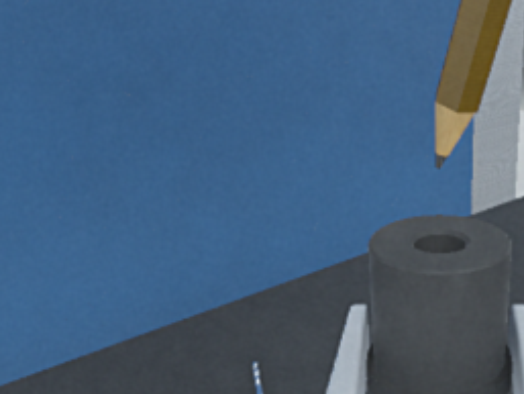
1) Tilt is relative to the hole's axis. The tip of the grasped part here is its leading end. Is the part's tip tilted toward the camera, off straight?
No.

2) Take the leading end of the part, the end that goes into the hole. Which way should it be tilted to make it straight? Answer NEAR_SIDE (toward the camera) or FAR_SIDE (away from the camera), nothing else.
NEAR_SIDE

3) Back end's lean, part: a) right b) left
a

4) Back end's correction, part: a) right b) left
b

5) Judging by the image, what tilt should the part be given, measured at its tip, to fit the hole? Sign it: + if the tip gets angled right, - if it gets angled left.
15°

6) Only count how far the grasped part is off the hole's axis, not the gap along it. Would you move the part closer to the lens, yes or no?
Yes

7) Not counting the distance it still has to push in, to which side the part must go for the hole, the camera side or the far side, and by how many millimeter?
To the camera side, 11.7 mm.

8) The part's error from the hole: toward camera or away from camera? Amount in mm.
Away from camera, 11.7 mm.
